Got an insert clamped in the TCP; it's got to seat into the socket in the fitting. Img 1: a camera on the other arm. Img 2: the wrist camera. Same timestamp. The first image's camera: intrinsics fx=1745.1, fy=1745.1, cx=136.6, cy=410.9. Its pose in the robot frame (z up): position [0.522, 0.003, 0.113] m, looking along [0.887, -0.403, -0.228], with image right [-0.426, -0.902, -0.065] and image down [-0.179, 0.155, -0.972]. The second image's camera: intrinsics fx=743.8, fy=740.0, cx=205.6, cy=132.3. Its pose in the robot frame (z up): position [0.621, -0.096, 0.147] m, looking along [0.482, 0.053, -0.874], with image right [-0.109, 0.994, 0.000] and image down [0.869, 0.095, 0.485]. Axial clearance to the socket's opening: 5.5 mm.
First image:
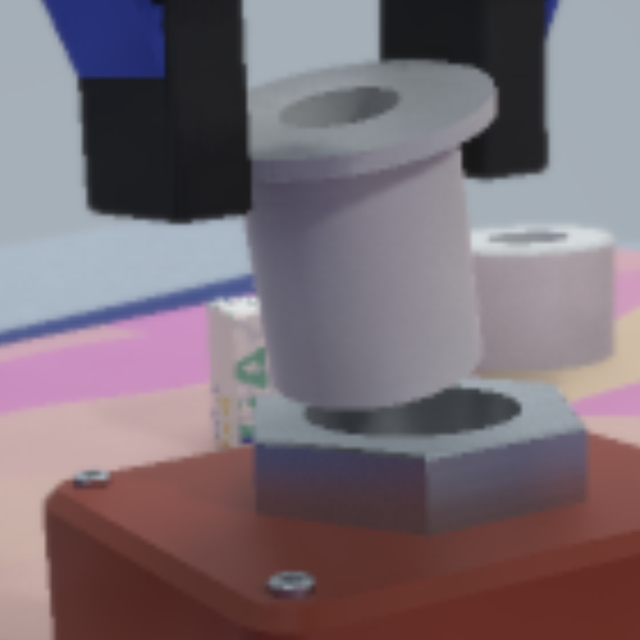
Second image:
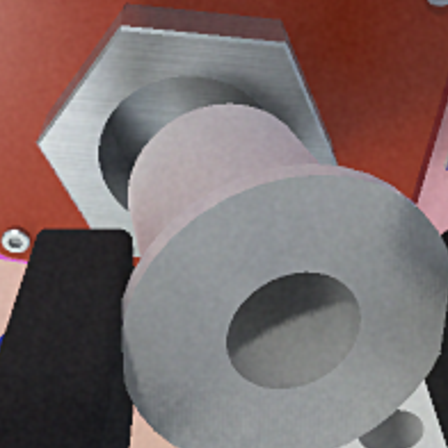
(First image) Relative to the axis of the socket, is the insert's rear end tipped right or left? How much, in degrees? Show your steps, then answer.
Leading end at (375, 360)
20 mm back along its center line: (348, 172)
If it were straight, that would be at (368, 161)
The difference has a component of 19.2 px left
At about 10.43 px/mm, that's 19.2 / 10.43 = 1.8 mm
Its rear end leans asin(1.8 / 20) = 5° that way, so its leading end points right
Answer: left, 5 degrees
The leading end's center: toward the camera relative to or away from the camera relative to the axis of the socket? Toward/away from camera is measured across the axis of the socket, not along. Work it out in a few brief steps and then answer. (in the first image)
The first image: leading end at (375, 360), socket at (411, 409)
The second image: leading end at (220, 191), socket at (189, 158)
Let g be the gap along the axis, d the offset away from the first image's camera, and s the offset to the right in the first image
s ≈ -3.5 mm
In the first image it looks 5.0 mm out along the axis: 0.97 g + 0.23 d = 5.0
In the second image it looks 3.7 mm across the axis (right is positive): -0.6 d - 0.8 s = 3.7
Solving: g = 5.5 mm, d = -1.5 mm
Answer: toward
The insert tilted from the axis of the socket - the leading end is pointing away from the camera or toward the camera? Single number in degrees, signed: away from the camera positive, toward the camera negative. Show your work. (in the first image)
If it were straight, the insert would be seen about 78° from end-on
It's seen about 65° from end-on
Its rear end leans 78 - 65 = 13° toward the camera, so its leading end points away from the camera
Answer: 13
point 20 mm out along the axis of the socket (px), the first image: (405, 213)
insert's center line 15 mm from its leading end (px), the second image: (256, 259)
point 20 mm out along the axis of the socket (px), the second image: (185, 264)
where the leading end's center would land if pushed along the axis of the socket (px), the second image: (219, 165)
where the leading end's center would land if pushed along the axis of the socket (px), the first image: (377, 414)
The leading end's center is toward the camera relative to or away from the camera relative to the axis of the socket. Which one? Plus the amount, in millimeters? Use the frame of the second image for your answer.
away, 1.0 mm
